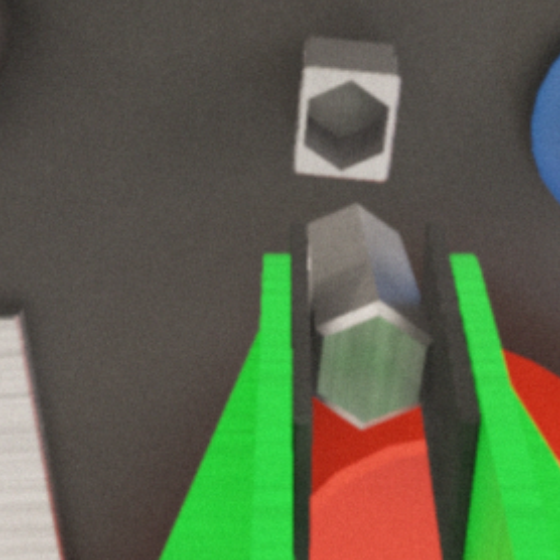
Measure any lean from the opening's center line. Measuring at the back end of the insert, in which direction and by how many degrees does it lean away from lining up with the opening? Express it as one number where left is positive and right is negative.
-2.3°

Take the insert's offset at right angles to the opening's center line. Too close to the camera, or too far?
Too far.

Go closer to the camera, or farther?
Closer.

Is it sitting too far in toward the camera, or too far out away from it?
Too far out away from it

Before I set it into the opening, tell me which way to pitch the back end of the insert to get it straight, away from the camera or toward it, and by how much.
Away from the camera by 5.1°

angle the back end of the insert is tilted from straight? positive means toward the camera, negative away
+5.1°
